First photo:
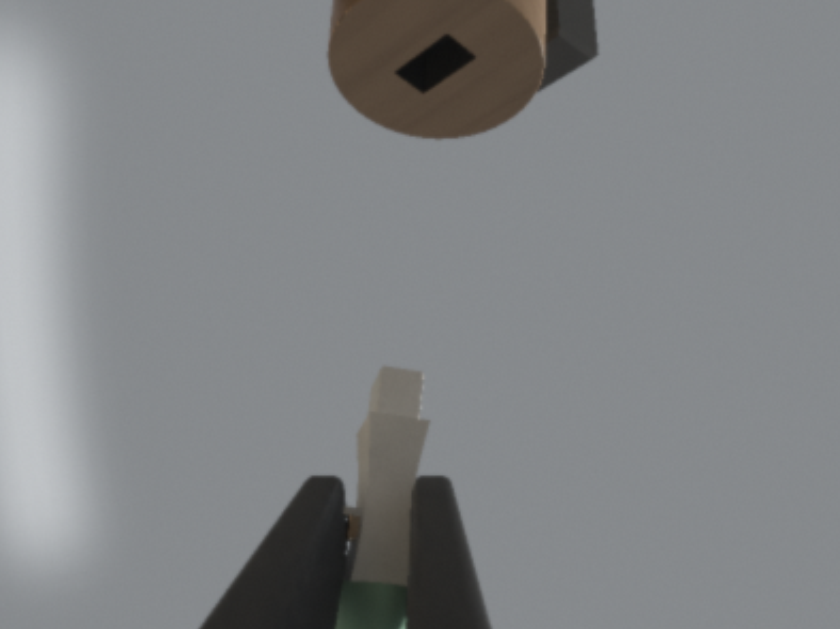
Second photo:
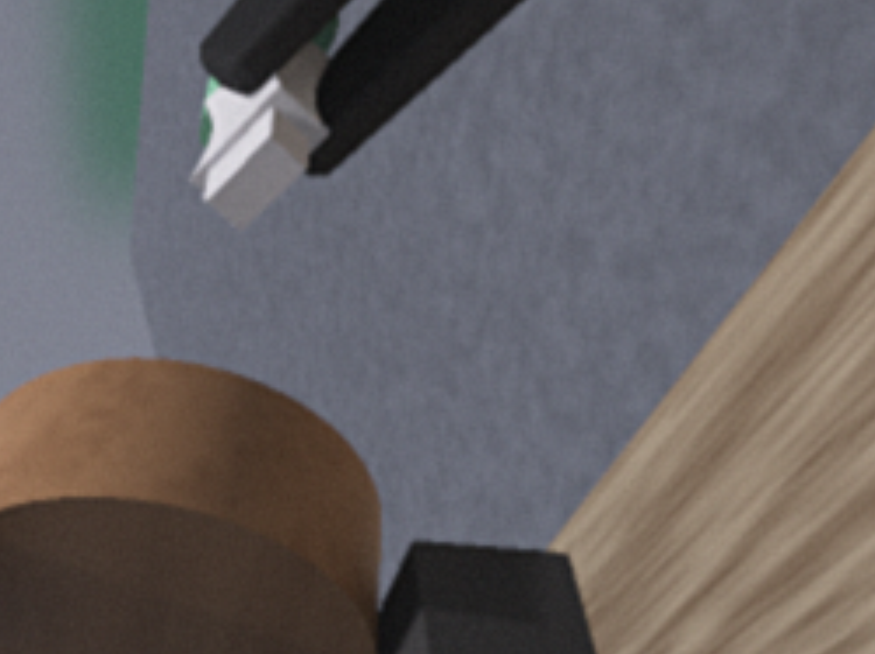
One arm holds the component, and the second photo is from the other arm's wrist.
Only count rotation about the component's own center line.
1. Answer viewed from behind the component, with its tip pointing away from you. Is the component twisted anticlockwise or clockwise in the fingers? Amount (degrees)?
clockwise, 11°
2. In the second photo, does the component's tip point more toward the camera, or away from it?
toward
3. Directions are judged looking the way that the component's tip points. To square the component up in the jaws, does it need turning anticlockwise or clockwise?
anticlockwise
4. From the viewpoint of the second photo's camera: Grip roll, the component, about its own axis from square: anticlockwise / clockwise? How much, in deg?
anticlockwise, 11°
